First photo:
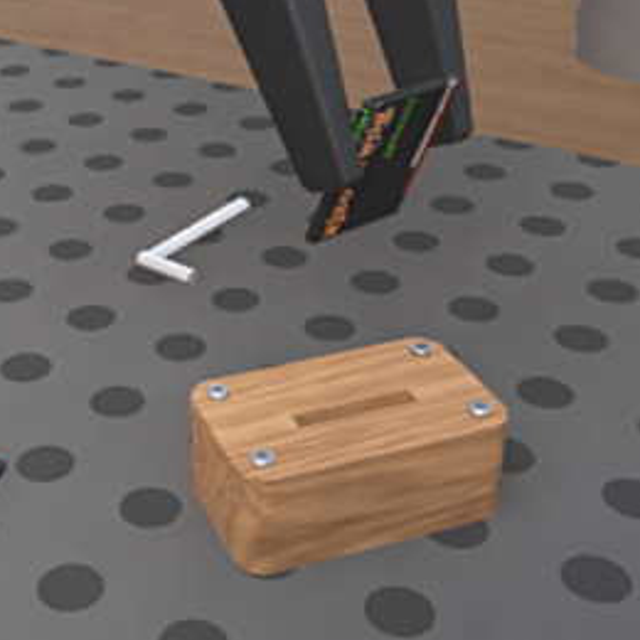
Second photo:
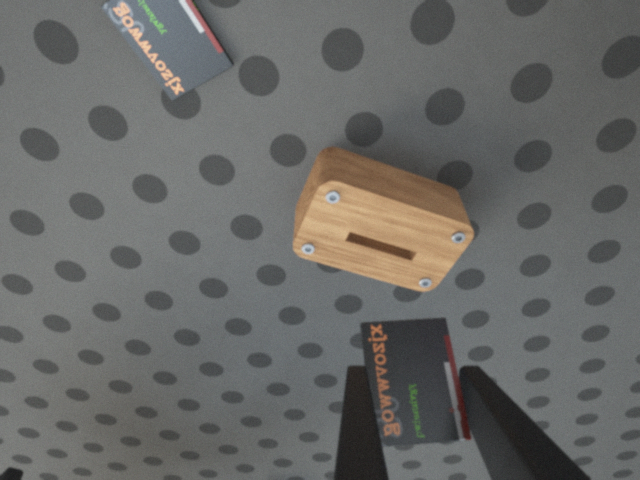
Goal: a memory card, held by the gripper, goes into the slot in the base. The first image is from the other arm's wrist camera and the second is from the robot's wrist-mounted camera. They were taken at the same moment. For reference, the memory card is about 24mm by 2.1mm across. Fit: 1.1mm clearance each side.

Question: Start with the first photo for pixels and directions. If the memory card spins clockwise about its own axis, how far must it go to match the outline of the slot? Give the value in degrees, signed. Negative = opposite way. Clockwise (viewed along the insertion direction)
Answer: 21
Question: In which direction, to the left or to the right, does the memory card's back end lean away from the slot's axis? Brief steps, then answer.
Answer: Leading end at [351, 226]
30 mm back along its center line: [409, 98]
If it were straight, that would be at [358, 77]
The difference has a component of 51.6 px to the right
At about 5.75 px/mm, that's 51.6 / 5.75 = 9.0 mm
Its back end leans asin(9.0 / 30) = 17° that way, so its leading end points to the left
Answer: right
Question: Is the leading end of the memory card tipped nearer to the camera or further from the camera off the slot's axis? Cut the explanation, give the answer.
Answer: further
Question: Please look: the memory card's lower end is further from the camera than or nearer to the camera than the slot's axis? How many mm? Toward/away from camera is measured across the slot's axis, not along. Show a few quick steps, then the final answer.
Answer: The first photo: leading end at [351, 226], slot at [354, 408]
The second photo: leading end at [402, 321], slot at [381, 246]
Let g be the gap along the axis, d the offset away from the first photo's camera, and s the offset to the right in the first photo
s ≈ -2.5 mm
In the first photo it looks 34.1 mm out along the axis: 0.82 g + 0.57 d = 34.1
In the second photo it looks 2.8 mm across the axis (right is positive): 0.87 d + 0.5 s = 2.8
Solving: g = 38.3 mm, d = 4.7 mm
Answer: further, 4.7 mm
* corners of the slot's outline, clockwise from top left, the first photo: [290, 415], [408, 389], [418, 400], [299, 427]
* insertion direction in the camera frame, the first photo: [0.04, 0.89, 0.45]
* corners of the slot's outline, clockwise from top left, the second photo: [349, 231], [417, 252], [411, 260], [344, 240]
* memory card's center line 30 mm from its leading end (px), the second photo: [421, 434]
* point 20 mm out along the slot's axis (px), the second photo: [387, 287]
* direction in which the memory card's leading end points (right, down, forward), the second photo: [-0.07, -0.86, 0.51]
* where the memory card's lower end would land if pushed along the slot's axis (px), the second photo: [388, 235]
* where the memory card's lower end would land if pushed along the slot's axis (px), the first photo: [342, 394]
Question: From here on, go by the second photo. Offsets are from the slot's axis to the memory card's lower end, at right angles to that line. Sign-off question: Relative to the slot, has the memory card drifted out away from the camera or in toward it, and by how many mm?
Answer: In toward the camera, 4.4 mm
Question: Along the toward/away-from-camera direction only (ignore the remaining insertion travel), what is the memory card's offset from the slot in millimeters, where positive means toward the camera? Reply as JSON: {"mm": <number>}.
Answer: {"mm": 4.4}
